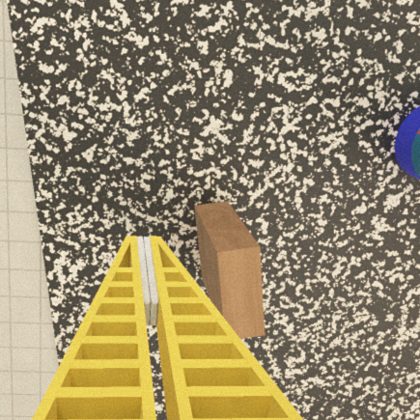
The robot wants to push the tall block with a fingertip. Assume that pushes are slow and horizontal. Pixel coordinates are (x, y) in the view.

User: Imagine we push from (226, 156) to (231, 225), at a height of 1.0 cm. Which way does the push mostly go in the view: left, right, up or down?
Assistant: down

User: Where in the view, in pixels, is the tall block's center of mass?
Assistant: (226, 264)

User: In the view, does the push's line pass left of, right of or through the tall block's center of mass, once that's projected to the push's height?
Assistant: Right of it

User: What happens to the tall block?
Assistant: It slides, and turns clockwise by about 10° (seen from above).
